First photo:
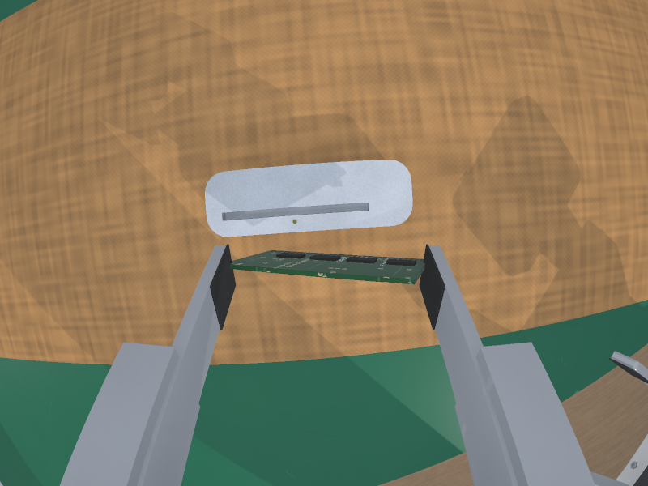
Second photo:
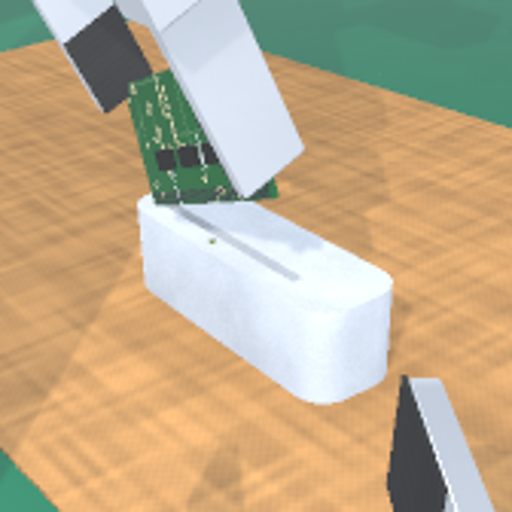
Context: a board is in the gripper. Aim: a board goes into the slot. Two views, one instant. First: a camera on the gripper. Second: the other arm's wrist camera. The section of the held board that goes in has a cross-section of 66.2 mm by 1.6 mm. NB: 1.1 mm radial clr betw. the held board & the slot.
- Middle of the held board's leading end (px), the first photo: [344, 256]
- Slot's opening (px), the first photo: [294, 211]
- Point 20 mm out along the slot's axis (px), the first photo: [289, 212]
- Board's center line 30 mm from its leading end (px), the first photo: [313, 270]
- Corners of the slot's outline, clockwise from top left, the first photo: [221, 212], [368, 202], [369, 210], [222, 220]
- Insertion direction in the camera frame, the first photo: [0.00, -0.12, 0.99]
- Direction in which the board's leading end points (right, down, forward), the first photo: [0.37, -0.13, 0.92]
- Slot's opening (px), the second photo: [225, 237]
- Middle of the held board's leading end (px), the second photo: [210, 202]
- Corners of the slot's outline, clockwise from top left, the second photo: [158, 202], [168, 199], [303, 277], [292, 281]
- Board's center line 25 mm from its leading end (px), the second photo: [185, 106]
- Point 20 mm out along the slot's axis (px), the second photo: [222, 173]
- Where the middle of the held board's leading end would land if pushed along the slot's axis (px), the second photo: [214, 282]
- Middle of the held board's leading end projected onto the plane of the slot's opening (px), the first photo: [342, 248]

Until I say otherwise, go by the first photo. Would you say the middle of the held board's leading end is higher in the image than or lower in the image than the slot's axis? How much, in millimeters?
Lower, 17.2 mm

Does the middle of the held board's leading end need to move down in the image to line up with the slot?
No

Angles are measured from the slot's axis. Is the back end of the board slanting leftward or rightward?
It slants leftward.

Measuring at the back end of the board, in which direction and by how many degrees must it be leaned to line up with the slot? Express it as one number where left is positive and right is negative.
-21°

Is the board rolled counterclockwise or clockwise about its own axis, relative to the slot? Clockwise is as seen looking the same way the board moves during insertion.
Clockwise

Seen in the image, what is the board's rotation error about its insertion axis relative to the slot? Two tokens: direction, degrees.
clockwise 4

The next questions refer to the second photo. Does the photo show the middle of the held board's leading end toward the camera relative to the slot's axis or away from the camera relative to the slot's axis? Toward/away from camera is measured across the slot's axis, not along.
Toward

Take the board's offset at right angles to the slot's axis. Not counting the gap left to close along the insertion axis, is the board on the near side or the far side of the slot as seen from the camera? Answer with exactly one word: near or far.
near
